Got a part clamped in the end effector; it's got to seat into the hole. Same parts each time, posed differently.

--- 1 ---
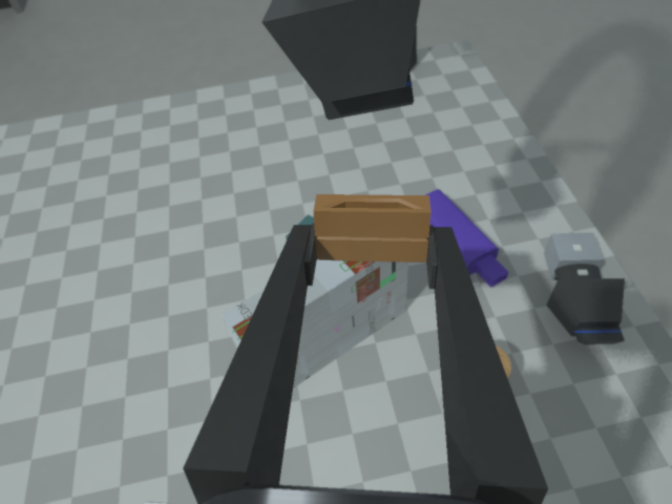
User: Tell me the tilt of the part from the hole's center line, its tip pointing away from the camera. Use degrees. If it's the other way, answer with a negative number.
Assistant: +3

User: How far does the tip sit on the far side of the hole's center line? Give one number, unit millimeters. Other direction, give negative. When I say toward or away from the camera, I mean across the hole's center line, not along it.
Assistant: +8.8
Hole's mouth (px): (371, 203)
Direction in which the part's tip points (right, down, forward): [0.24, 0.72, 0.65]

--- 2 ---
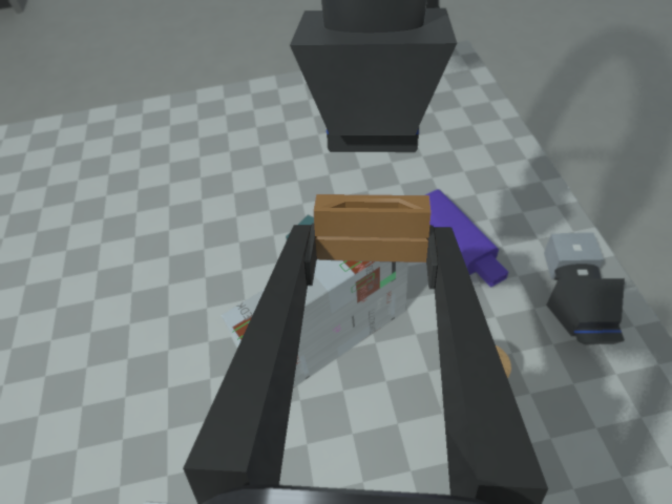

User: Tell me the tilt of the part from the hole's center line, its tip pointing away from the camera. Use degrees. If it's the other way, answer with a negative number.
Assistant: 0

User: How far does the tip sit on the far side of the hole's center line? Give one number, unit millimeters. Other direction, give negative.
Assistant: 0.0
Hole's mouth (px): (371, 203)
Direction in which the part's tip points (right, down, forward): [0.04, 0.77, 0.64]

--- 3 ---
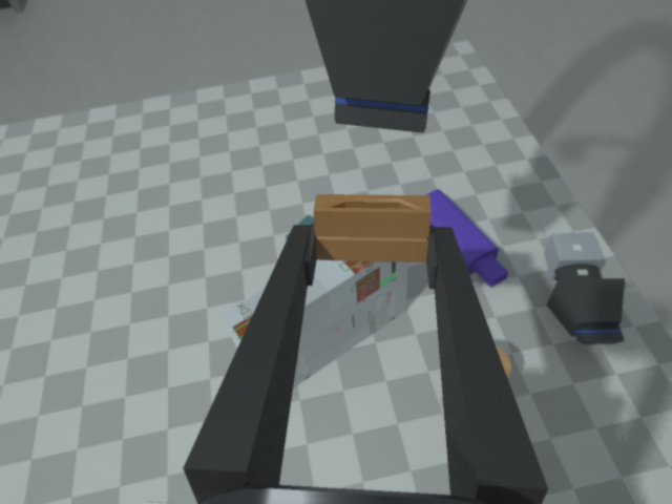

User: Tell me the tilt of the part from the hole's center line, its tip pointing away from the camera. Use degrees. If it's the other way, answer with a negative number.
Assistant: -12

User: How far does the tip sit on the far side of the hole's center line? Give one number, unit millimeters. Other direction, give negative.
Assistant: -0.1
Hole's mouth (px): (371, 203)
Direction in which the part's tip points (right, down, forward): [-0.04, 0.88, 0.47]

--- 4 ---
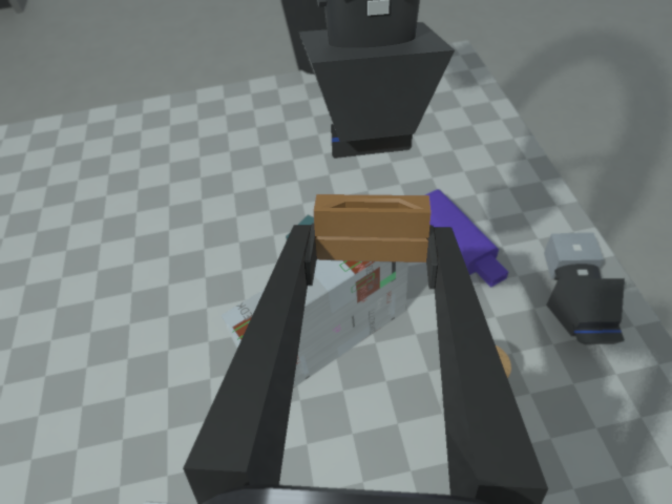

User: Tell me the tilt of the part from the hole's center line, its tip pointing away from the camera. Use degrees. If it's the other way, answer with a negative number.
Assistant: -1

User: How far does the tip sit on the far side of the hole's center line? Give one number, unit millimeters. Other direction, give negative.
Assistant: +15.0
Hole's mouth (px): (371, 203)
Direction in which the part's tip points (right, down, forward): [0.03, 0.78, 0.62]

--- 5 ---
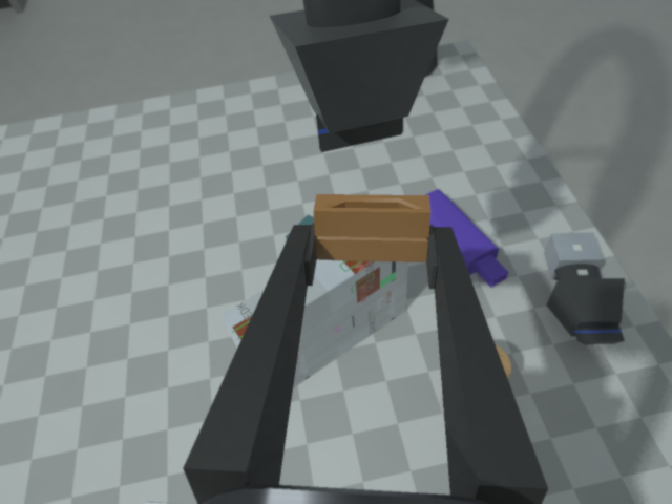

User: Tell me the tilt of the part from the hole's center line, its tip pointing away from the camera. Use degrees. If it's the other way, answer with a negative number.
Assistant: 0

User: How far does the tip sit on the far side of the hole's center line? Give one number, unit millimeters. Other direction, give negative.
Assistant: +3.2
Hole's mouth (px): (371, 203)
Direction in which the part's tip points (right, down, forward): [0.08, 0.77, 0.63]

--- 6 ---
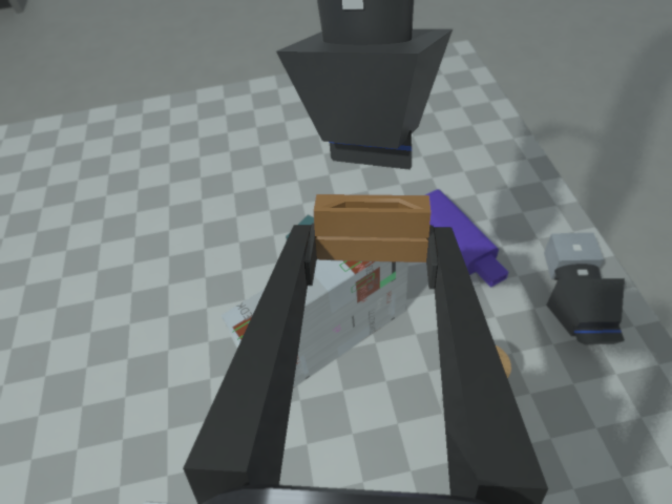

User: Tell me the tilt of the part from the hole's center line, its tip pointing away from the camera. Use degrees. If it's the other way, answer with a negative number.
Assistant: -7

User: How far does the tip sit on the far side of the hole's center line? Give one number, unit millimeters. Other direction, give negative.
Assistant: +0.1
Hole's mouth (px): (371, 203)
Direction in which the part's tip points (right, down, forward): [0.08, 0.84, 0.54]

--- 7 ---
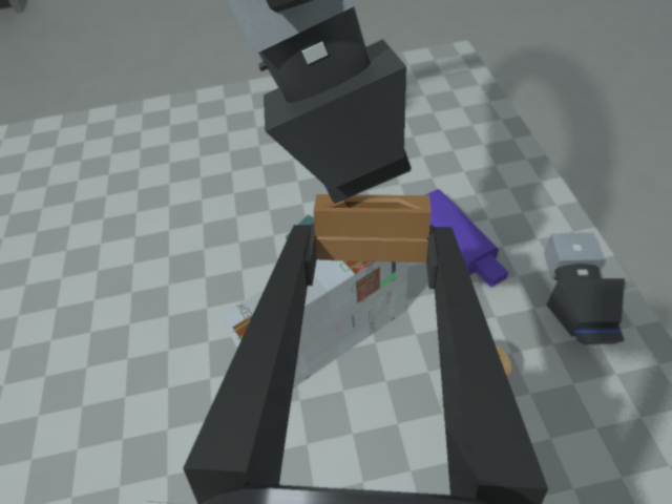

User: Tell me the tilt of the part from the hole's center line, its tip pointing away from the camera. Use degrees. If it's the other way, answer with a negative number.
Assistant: 0

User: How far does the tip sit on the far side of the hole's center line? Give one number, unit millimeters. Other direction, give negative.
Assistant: 0.0
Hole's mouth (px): (371, 203)
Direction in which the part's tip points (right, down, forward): [0.38, 0.73, 0.57]

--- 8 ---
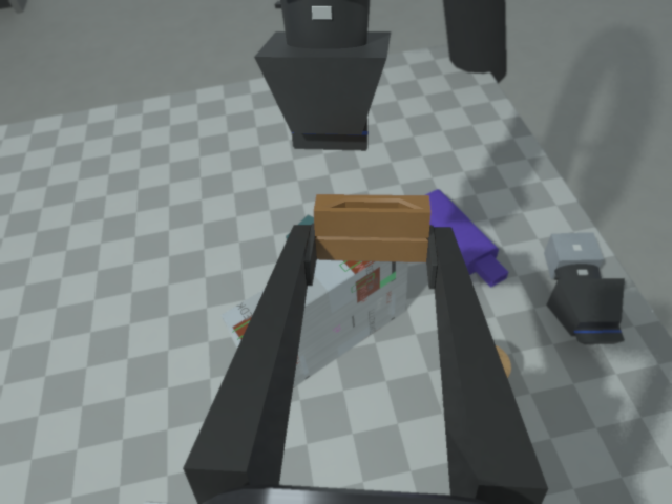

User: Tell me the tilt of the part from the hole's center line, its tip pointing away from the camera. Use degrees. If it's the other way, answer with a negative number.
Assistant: -3

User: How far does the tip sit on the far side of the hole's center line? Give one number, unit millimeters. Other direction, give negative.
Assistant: +27.8
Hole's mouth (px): (371, 203)
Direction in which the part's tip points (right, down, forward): [0.03, 0.80, 0.60]
